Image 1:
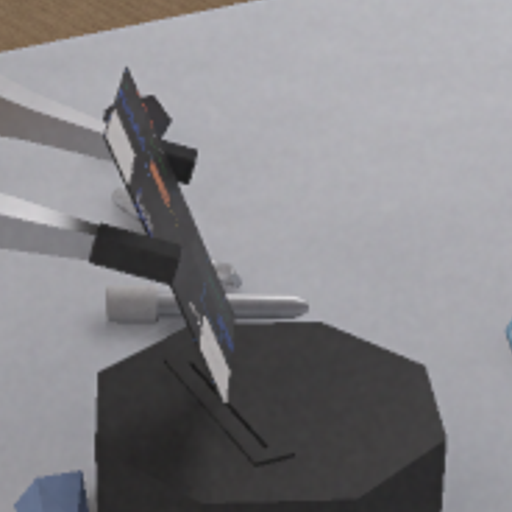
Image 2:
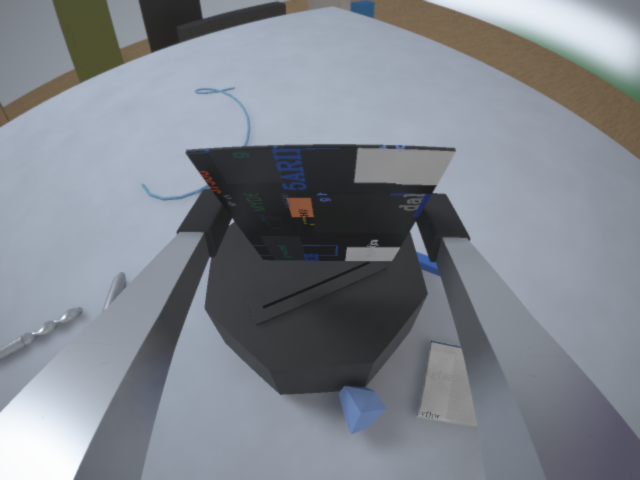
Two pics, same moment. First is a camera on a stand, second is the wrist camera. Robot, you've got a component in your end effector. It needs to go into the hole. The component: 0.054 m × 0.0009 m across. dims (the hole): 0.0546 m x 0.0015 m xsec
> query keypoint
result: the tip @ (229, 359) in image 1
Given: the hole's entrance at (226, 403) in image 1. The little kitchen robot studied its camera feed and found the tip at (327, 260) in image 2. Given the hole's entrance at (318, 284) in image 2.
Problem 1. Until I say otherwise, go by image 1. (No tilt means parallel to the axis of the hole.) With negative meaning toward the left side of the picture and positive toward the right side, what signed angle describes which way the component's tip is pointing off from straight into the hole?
+22°

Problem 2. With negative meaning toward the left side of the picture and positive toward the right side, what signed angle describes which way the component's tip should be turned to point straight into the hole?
-22°

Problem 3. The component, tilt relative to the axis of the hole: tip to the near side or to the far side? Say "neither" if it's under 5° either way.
neither

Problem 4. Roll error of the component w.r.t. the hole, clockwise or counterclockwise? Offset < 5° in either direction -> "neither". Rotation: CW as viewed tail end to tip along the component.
Clockwise

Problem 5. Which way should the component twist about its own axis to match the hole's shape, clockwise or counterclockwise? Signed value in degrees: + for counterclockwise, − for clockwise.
28

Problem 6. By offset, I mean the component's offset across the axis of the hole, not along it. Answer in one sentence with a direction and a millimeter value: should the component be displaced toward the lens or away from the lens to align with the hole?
It should be displaced 4.0 mm away from the lens.

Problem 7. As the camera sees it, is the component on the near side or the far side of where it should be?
the near side
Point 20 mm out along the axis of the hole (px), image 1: (226, 345)
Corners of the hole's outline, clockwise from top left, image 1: (188, 363), (192, 362), (267, 446), (263, 447)
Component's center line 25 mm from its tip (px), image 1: (198, 287)
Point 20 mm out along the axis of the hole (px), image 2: (317, 258)
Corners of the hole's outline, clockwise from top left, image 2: (264, 305), (367, 261), (369, 263), (265, 308)
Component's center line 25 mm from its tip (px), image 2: (326, 242)
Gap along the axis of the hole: 17.5 mm
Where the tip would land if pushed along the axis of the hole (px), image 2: (327, 282)
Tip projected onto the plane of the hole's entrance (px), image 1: (229, 410)

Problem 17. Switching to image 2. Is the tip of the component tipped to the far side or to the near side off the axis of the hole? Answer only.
Far side

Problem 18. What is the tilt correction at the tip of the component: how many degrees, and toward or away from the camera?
22° toward the camera
